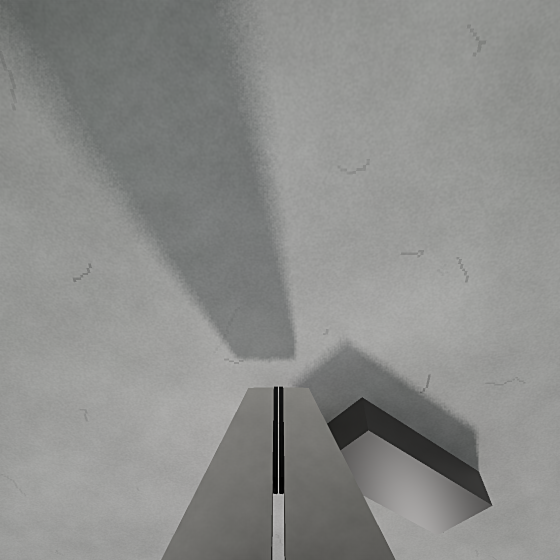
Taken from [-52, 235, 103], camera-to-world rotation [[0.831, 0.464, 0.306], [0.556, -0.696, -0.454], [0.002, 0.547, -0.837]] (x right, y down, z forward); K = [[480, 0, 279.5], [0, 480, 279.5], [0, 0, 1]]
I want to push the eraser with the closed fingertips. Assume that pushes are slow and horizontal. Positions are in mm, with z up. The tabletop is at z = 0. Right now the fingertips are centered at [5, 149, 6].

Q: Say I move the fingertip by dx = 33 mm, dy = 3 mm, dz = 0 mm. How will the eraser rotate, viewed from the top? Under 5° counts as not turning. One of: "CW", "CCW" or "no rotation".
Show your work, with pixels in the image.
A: The push goes from [278, 394] to [374, 431].
In the image, it goes mostly right.
The center of mass is at [402, 470].
The push's line passes above the center of mass.
Pushing right, above the center of mass, turns it clockwise.
Answer: CW
